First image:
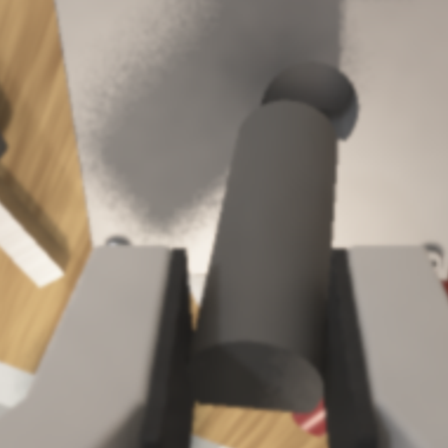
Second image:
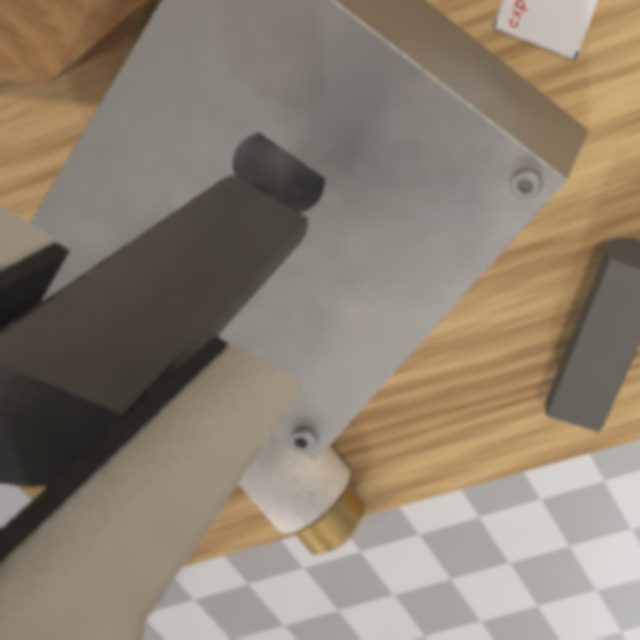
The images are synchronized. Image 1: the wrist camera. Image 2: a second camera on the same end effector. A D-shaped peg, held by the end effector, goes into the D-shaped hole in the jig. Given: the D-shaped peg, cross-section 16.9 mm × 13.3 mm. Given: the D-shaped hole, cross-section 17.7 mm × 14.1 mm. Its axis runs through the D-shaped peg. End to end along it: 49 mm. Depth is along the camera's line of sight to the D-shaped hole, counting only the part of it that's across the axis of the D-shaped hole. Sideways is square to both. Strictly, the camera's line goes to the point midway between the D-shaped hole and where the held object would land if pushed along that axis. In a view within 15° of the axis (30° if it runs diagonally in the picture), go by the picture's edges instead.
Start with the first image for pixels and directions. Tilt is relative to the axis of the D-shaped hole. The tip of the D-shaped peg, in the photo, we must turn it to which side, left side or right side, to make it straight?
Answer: left
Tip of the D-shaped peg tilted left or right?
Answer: Right
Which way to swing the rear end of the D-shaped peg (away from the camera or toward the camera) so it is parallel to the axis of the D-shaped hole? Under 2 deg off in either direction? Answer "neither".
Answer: Toward
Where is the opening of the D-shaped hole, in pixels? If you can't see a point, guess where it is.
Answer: (309, 112)
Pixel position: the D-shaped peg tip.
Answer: (287, 147)
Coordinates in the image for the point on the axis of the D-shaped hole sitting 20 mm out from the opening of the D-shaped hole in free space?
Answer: (316, 163)
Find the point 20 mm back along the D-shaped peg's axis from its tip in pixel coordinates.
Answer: (275, 226)
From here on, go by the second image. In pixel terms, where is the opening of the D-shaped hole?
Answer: (278, 173)
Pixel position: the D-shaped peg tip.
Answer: (255, 217)
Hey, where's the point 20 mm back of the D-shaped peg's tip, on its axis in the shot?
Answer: (191, 274)
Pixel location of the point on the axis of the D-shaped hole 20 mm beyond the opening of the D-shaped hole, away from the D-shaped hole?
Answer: (204, 222)
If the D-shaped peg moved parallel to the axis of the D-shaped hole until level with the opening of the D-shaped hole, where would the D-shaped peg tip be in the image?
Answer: (300, 185)
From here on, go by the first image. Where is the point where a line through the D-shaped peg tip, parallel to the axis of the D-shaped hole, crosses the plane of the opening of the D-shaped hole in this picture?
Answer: (285, 114)
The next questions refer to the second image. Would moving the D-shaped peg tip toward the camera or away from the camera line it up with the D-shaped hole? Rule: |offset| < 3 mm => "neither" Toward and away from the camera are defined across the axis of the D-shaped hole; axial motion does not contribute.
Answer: neither
